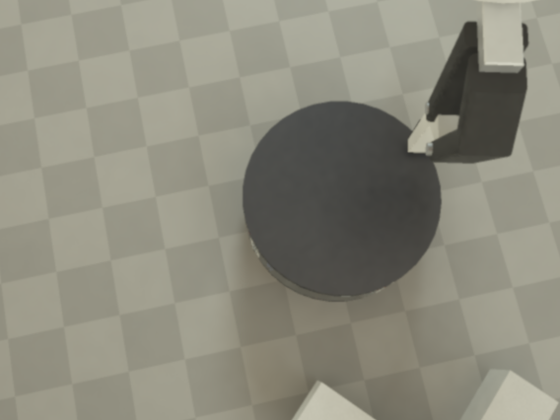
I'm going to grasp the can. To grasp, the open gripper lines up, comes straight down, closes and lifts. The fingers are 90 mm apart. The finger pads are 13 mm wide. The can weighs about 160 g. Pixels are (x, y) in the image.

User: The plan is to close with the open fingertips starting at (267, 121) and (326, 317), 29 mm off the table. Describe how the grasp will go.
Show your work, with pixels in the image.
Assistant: Way in: clear.
The fingers overlap it by 6 mm from their tips.
Width at the pads: 78 mm
Once gripped, the pads press on it about 25° from head-on.
Weight: about 160 g
Center of mass: (337, 203), 20 mm horizontally from the middle of where it's gripped
The pads can hold that.
Answer: It's held firmly, and lifts cleanly.
